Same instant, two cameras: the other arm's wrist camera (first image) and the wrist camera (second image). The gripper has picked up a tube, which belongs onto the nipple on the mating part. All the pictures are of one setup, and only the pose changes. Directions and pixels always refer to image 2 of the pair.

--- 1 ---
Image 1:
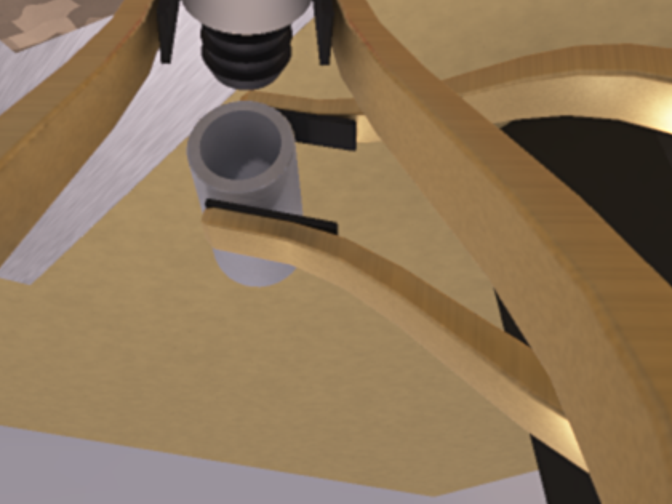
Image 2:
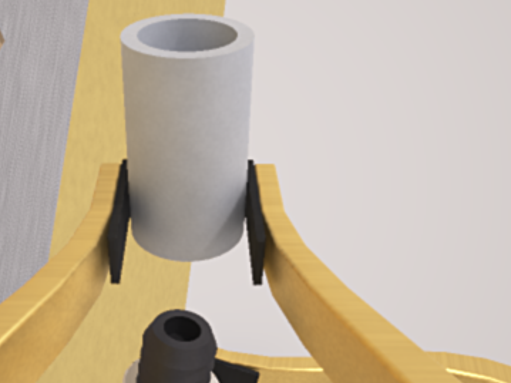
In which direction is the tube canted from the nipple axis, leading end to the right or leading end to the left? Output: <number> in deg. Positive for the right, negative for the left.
+8
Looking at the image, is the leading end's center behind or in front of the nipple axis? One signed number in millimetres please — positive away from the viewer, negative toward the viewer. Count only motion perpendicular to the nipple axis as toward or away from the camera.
+1.7
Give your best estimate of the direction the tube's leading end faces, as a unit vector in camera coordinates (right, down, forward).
[0.01, 0.85, 0.53]

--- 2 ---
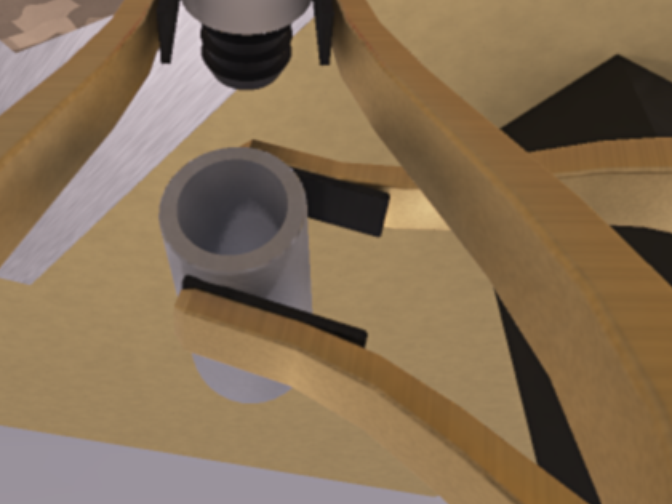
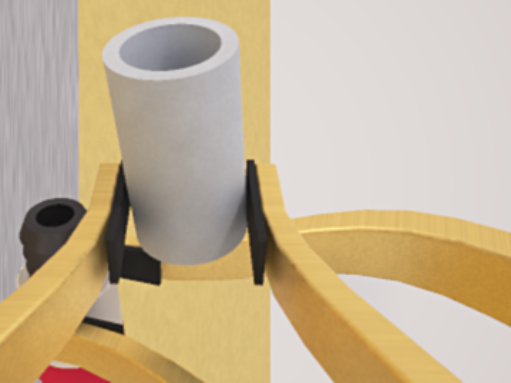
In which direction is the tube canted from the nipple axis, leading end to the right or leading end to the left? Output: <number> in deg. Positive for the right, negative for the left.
+4
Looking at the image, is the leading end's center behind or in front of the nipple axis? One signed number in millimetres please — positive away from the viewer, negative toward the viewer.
-11.1
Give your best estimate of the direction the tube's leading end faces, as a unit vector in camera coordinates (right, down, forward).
[0.11, 0.78, 0.61]

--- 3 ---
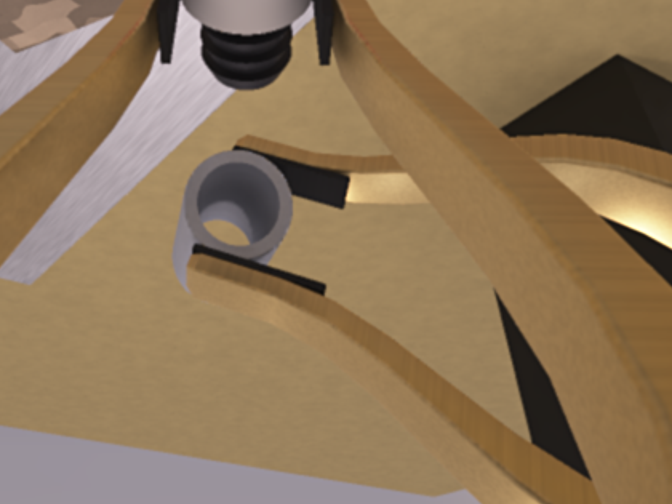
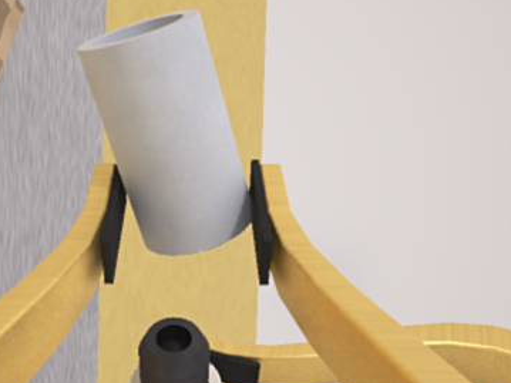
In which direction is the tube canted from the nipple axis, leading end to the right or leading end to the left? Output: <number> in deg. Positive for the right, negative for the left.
+16
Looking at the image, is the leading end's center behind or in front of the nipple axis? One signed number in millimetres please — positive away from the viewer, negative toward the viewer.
-0.1
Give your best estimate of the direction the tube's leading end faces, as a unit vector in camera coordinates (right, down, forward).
[0.29, 0.89, 0.35]
